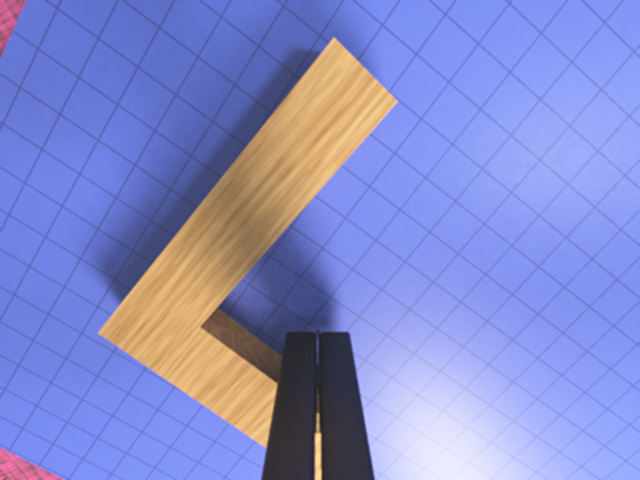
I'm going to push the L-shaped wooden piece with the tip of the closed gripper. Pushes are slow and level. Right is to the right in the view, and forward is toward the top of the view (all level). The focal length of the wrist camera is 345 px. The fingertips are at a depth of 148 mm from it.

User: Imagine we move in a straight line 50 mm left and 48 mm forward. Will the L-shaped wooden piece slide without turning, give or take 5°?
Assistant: Yes
